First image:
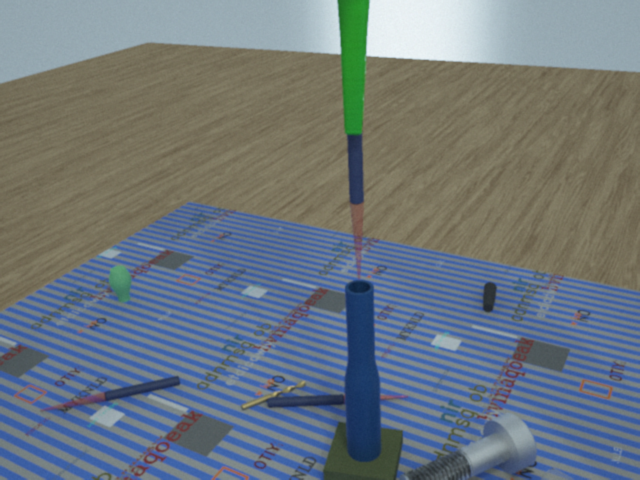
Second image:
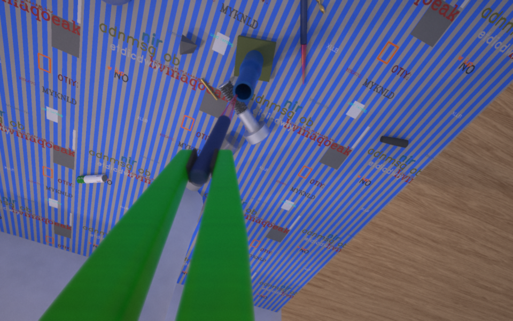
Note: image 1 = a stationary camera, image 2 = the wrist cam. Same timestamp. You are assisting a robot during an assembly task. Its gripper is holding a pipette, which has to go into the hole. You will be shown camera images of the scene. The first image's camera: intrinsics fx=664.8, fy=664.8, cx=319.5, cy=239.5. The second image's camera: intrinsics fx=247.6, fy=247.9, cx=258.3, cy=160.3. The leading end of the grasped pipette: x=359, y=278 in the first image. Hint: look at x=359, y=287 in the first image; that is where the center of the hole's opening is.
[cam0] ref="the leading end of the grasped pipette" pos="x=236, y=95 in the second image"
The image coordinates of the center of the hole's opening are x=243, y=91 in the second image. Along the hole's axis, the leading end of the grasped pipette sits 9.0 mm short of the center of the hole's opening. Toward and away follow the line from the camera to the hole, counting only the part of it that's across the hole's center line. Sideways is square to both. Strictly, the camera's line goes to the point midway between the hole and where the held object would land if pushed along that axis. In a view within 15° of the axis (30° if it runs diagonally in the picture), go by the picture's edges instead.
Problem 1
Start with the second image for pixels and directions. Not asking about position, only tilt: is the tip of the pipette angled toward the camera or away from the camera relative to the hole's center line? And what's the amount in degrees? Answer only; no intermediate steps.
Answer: toward, 0.4°
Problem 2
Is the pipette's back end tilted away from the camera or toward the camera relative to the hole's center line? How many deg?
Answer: away, 0.4°
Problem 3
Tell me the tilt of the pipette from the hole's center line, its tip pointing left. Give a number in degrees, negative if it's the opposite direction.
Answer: -0.9
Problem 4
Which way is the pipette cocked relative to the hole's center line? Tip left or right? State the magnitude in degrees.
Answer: right, 0.9°
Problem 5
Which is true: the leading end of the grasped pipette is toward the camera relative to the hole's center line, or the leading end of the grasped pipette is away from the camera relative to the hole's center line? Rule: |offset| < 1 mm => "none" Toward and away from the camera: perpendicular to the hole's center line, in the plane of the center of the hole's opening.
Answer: away
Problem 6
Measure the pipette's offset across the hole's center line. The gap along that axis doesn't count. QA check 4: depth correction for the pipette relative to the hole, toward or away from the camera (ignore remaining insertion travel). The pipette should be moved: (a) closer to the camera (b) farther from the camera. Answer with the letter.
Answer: a
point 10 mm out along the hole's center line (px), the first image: x=358, y=273
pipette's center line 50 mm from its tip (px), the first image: x=356, y=204
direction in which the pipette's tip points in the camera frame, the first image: [0.05, 0.88, 0.47]
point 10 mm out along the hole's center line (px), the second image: x=241, y=95
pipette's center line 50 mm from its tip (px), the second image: x=224, y=119
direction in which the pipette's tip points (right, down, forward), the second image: [0.07, -0.54, 0.84]
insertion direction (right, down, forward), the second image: [0.05, -0.54, 0.84]
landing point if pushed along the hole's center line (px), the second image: x=237, y=92
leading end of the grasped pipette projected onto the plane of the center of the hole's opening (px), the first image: x=359, y=291
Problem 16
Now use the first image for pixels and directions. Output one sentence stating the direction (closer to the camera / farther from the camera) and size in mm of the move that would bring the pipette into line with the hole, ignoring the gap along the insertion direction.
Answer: Move it 5 mm farther from the camera.
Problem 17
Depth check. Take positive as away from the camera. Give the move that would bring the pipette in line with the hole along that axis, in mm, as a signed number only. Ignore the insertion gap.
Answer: +5
